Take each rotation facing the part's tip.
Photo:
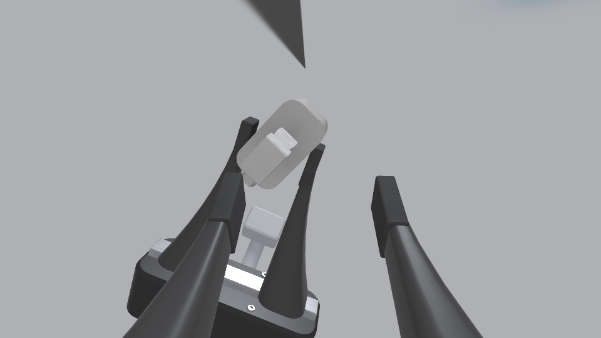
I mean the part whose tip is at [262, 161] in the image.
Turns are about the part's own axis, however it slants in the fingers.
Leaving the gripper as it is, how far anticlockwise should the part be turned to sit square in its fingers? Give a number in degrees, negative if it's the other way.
23.8
